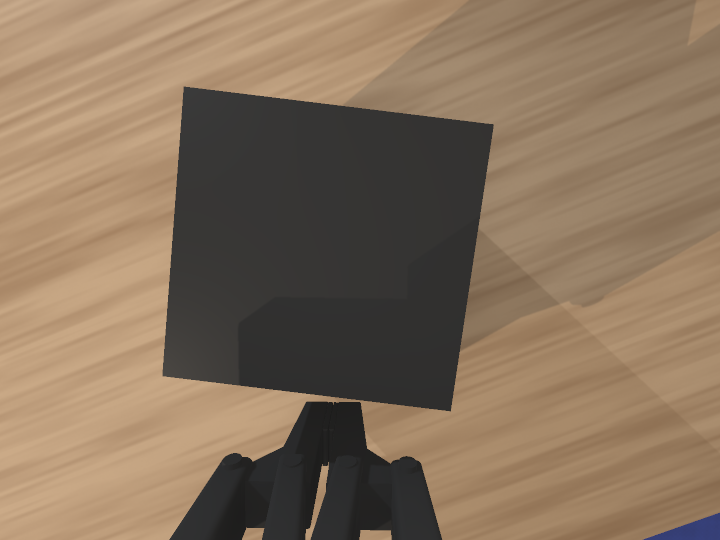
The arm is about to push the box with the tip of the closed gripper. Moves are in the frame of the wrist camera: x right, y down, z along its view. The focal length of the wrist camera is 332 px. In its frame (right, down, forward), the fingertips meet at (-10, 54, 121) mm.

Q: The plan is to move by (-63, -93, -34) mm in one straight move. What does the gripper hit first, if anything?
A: The box

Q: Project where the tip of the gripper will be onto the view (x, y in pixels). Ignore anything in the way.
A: (83, 121)

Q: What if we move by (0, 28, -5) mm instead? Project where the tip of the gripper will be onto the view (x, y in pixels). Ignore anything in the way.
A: (332, 503)

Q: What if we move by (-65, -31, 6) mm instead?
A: (165, 330)

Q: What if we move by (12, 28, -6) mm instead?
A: (366, 506)
